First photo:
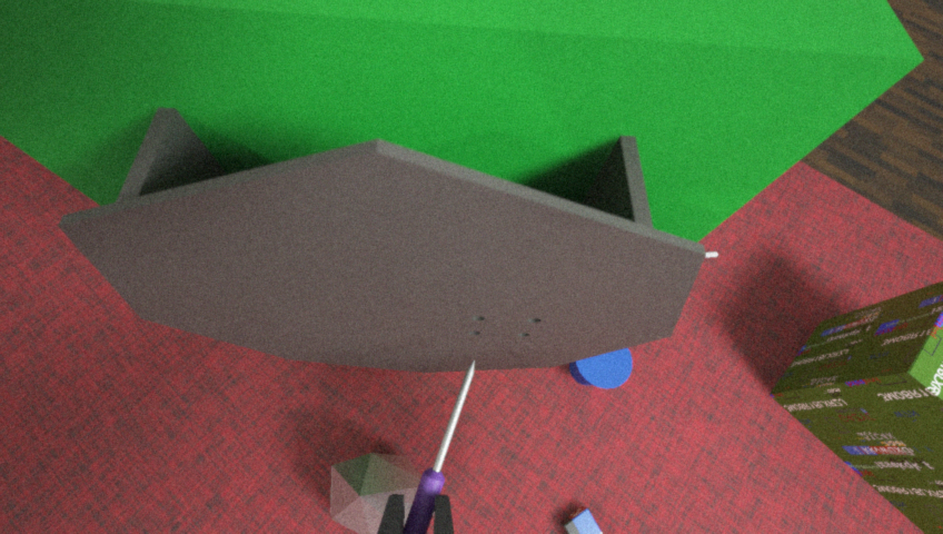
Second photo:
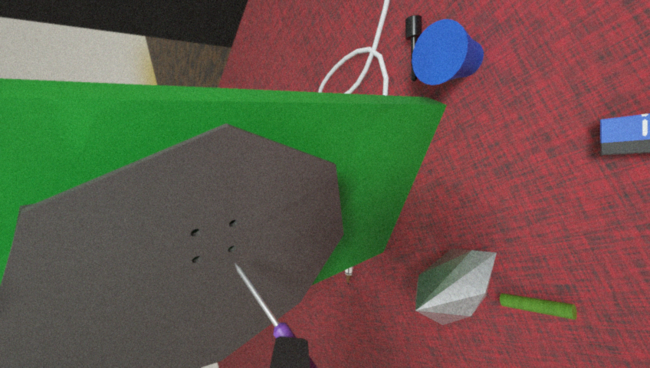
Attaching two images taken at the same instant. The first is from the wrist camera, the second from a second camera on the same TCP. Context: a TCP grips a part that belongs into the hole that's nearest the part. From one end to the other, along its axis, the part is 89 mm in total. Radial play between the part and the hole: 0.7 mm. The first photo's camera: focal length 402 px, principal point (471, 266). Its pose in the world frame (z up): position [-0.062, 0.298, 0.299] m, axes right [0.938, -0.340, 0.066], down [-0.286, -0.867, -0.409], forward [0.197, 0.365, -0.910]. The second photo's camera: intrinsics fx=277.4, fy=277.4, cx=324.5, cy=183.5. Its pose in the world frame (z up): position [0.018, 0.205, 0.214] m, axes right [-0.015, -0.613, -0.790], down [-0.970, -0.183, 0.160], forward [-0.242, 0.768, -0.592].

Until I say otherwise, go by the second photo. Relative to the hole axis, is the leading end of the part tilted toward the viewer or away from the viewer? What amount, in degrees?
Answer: Toward, 21°

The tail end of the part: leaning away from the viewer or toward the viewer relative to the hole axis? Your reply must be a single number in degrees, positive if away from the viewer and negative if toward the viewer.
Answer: 21

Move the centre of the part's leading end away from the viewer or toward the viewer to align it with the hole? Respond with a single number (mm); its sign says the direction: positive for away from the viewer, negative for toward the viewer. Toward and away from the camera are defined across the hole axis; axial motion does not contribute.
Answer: 0.7

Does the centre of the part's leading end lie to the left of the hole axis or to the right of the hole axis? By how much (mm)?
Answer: Left, 1.7 mm

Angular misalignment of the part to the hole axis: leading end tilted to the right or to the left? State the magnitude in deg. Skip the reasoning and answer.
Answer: Left, 5°

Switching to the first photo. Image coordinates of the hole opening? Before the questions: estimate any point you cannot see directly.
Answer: (474, 333)

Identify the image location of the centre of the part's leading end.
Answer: (474, 360)

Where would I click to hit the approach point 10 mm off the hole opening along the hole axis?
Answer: (473, 365)

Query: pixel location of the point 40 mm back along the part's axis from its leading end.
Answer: (425, 499)

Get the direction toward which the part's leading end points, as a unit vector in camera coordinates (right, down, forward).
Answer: [0.34, -0.92, 0.20]

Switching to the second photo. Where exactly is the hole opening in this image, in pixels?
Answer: (232, 248)

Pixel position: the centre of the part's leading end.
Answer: (235, 263)

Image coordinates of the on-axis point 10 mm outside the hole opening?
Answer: (240, 263)

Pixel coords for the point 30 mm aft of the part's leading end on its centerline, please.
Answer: (274, 320)

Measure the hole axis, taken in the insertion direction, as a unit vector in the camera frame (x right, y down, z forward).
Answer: [-0.58, -0.52, 0.63]

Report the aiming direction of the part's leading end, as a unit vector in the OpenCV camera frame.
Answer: [-0.64, -0.70, 0.30]

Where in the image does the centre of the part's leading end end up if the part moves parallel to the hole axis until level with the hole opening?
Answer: (228, 250)

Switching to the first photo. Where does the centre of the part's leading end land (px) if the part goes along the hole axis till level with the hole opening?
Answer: (474, 331)

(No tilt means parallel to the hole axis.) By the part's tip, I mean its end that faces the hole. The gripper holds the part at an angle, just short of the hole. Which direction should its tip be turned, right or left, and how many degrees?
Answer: Left, 19 degrees

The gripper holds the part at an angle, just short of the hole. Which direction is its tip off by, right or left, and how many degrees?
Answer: Right, 19 degrees
